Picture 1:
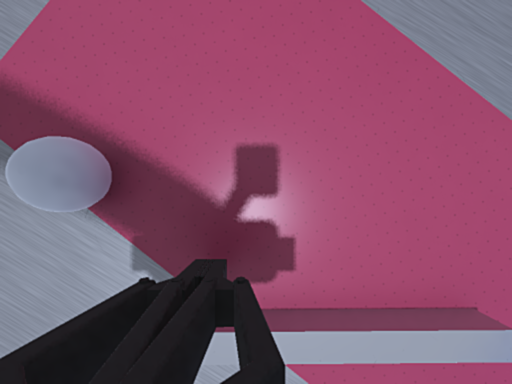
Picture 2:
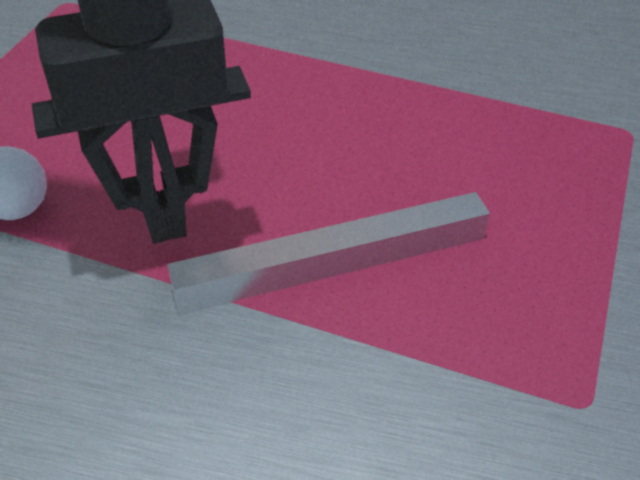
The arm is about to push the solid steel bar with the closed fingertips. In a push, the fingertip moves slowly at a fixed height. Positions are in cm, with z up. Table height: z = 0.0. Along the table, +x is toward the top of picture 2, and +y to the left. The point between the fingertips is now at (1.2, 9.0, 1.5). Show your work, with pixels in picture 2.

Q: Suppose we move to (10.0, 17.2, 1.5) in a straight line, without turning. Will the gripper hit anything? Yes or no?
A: Path of the gripper's tip: (167, 230) to (65, 136)
Height above the table: 1.5 cm to 1.5 cm
Nothing is in the way.
Answer: No
